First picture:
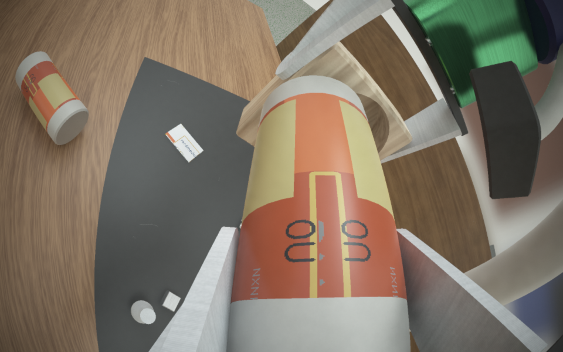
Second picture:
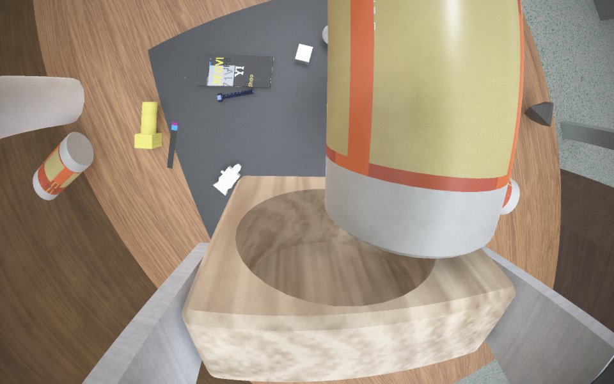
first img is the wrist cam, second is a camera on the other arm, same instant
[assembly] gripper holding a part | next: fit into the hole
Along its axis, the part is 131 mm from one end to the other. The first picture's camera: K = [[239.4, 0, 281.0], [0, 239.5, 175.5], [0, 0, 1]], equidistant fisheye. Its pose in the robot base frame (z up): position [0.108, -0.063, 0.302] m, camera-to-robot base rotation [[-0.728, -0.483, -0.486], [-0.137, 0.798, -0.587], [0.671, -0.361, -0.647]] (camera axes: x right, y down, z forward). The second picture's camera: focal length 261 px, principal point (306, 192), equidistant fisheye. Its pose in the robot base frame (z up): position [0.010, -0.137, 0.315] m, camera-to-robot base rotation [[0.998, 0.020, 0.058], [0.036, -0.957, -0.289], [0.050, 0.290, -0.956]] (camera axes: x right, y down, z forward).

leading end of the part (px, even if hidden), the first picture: (312, 119)
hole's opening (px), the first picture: (341, 136)
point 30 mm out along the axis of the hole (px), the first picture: (348, 172)
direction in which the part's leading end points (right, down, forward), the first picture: [0.05, -0.78, 0.62]
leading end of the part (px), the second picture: (410, 211)
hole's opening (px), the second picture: (338, 229)
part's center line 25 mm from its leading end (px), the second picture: (421, 133)
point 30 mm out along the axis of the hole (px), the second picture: (348, 130)
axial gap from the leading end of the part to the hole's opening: 5 mm
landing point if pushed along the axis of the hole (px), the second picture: (407, 224)
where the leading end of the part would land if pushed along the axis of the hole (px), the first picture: (312, 114)
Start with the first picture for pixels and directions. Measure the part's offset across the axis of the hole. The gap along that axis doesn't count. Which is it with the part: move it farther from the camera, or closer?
Move it farther from the camera, 19 mm.
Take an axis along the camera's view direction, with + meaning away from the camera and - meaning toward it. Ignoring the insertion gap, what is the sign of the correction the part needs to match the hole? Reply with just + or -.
+
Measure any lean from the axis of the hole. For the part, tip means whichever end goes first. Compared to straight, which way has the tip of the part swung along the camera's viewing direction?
Toward the camera
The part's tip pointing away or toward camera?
toward
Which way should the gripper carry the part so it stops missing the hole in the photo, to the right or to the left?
It should carry it to the right.
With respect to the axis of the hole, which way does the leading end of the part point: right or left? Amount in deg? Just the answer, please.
1° right
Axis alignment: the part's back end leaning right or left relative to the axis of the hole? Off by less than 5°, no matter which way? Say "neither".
neither
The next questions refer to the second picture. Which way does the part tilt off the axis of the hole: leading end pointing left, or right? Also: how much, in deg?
3° right
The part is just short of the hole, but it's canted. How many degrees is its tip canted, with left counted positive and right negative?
-3°
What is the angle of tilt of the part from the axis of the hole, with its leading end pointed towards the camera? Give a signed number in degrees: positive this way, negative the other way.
2
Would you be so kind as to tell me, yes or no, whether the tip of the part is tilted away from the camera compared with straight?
No
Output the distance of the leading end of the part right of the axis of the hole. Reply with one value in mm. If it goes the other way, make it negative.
21
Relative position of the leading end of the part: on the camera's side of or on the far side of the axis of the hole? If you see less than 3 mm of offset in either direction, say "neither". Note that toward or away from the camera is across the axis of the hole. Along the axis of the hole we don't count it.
far side
